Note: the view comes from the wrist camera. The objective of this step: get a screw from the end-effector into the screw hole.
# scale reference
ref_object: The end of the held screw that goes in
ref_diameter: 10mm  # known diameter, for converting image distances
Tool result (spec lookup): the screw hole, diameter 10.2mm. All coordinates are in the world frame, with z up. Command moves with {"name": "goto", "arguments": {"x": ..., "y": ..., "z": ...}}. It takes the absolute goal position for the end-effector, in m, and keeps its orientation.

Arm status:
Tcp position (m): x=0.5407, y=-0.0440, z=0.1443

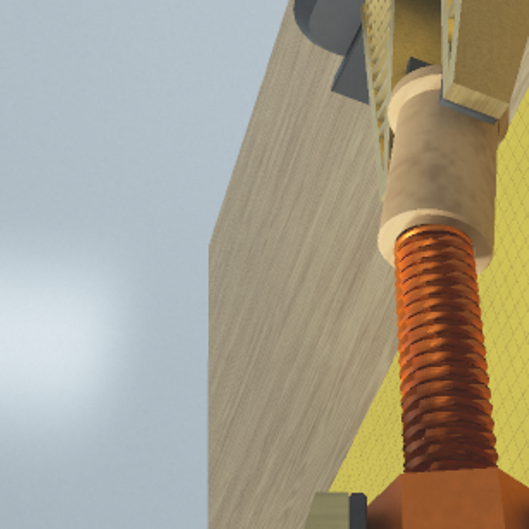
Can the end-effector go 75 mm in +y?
{"name": "goto", "arguments": {"x": 0.5407, "y": 0.0310, "z": 0.1443}}
